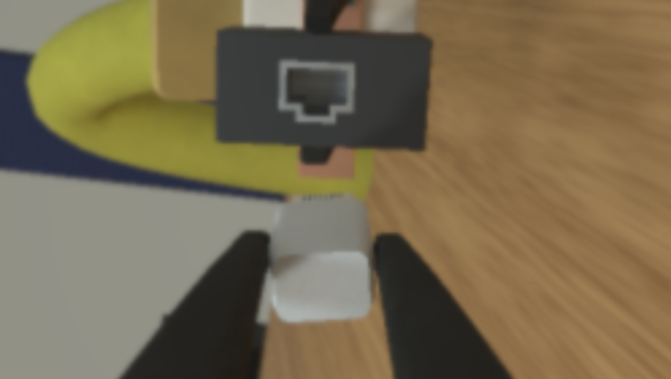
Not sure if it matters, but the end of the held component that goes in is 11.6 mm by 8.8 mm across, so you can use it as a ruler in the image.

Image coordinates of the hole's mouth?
[316, 86]

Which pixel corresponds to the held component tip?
[324, 210]

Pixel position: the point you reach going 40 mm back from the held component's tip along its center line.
[322, 281]

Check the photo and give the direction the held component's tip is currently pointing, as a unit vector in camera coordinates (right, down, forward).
[-0.01, -0.25, 0.97]

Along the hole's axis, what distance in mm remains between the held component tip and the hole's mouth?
Hard to tell when looking along the axis: roughly 5 to 23 mm. A side view would settle it.

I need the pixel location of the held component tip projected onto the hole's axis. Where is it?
[315, 91]

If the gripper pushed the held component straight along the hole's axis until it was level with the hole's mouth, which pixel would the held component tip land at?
[325, 200]

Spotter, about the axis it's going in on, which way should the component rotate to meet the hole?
Clockwise

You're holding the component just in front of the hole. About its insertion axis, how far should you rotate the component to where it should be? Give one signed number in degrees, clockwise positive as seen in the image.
+6°

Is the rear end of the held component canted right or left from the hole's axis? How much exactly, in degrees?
Right, 1 degree

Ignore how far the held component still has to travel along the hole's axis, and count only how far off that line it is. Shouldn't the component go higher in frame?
Yes

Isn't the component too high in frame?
No

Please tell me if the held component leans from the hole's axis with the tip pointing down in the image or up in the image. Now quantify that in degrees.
Up, 1 degree

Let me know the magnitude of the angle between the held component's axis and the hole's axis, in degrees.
2 degrees
